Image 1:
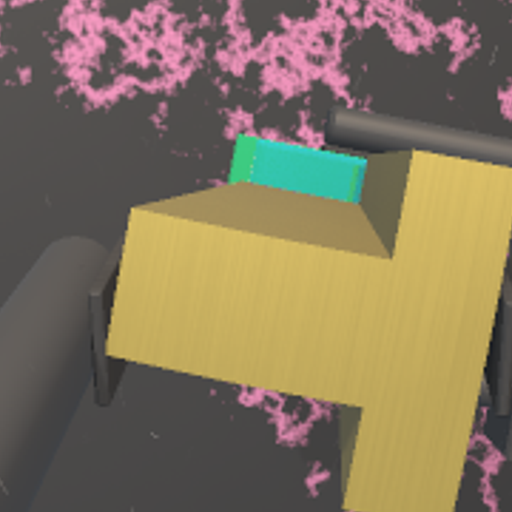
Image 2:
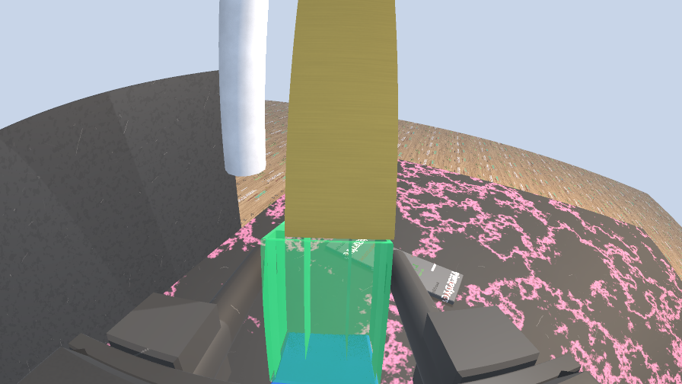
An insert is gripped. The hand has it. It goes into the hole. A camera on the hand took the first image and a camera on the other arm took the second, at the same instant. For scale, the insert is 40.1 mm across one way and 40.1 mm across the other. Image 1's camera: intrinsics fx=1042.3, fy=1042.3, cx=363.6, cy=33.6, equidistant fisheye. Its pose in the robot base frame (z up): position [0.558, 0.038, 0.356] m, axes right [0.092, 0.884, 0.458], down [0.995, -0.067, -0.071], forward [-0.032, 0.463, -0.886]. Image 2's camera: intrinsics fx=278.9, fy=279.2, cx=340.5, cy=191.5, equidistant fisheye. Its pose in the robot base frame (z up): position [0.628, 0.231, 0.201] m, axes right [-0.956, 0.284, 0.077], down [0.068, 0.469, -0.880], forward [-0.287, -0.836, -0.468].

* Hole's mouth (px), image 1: (315, 249)
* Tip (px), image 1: (318, 230)
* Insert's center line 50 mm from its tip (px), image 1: (315, 248)
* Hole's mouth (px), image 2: (328, 229)
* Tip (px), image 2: (339, 229)
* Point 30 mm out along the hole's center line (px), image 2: (330, 159)
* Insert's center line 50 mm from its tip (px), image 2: (342, 113)
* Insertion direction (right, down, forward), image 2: [-0.03, 1.00, 0.04]
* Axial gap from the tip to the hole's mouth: 0 mm
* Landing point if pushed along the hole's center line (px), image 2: (339, 229)
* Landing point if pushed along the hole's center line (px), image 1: (318, 230)

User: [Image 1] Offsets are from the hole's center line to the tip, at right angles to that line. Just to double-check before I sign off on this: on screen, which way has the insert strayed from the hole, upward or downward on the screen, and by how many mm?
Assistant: Upward, 5 mm

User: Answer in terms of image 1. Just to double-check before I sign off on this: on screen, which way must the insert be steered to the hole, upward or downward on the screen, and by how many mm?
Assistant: Downward, 5 mm

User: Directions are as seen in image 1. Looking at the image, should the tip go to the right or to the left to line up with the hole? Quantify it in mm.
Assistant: Left, 1 mm

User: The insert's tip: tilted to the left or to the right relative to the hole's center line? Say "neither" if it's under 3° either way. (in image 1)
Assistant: neither

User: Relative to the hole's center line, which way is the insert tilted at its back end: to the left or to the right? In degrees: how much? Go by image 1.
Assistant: 0°

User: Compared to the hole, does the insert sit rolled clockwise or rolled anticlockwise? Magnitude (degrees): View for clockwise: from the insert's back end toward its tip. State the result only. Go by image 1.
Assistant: 0°

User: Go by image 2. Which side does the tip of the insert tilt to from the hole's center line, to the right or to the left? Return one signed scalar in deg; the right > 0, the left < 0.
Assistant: 0
